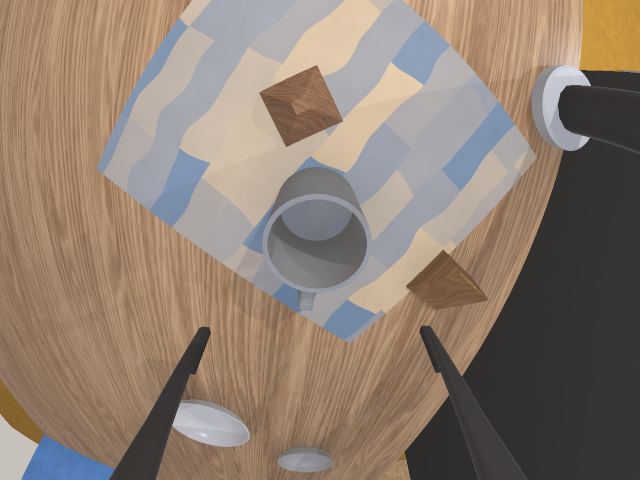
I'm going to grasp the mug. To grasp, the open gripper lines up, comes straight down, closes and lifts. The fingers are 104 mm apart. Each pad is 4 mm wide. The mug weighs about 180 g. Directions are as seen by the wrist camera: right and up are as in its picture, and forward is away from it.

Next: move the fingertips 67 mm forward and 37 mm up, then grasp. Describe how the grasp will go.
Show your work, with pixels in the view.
Open fingertips: [242, 251] and [390, 250]
Their height above the table: 73 mm
Way in: clear.
The fingers overlap it by 9 mm from their tips.
Width at the pads: 69 mm
Once gripped, the pads press on it about 10° from head-on.
Weight: about 180 g
Center of mass: [315, 227], 8 mm horizontally from the middle of where it's gripped
The pads can hold that.
Answer: It's held firmly, and lifts cleanly.

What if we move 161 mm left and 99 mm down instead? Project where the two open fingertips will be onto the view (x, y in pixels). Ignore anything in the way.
[49, 420] and [151, 456]

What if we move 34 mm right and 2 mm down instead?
[278, 336] and [478, 326]
